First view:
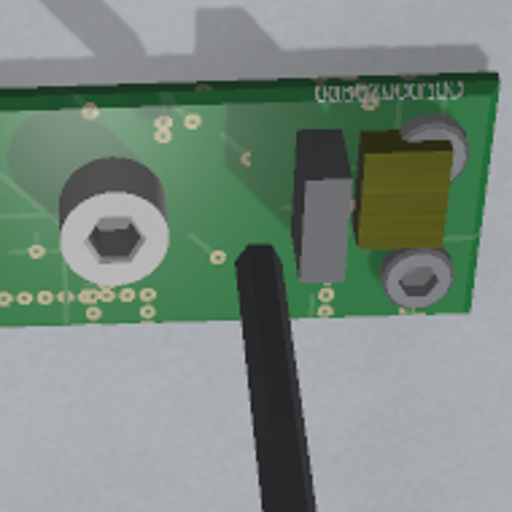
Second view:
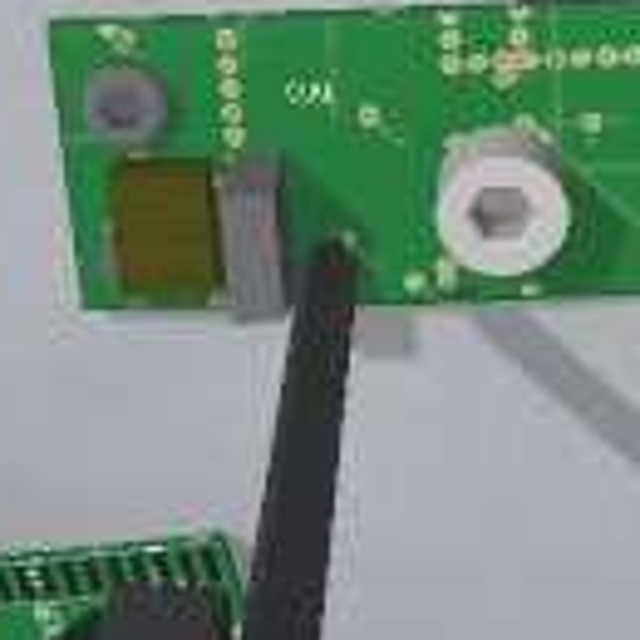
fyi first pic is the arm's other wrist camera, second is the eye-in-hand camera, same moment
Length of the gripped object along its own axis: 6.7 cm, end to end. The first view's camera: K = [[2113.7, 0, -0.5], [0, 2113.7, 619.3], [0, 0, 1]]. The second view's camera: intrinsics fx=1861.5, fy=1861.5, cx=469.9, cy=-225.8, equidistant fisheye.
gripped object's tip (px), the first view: (258, 260)
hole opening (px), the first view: (114, 239)
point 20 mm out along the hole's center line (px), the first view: (122, 381)
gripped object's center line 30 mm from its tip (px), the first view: (287, 492)
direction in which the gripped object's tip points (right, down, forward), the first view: [0.02, -0.68, 0.73]
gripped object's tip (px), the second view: (330, 262)
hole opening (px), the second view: (502, 217)
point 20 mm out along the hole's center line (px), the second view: (507, 357)
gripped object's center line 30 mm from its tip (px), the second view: (297, 509)
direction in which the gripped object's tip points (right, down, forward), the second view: [-0.01, -0.20, 0.98]
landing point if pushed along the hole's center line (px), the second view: (335, 232)
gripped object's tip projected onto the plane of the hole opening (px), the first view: (253, 228)
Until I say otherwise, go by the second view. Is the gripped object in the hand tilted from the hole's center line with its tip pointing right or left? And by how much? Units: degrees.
left, 1°
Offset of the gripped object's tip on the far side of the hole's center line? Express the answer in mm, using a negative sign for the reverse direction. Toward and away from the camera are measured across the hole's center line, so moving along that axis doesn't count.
+2.0
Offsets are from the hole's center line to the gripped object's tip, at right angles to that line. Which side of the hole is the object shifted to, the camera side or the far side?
The far side, 2.0 mm.
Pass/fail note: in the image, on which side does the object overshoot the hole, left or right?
Left
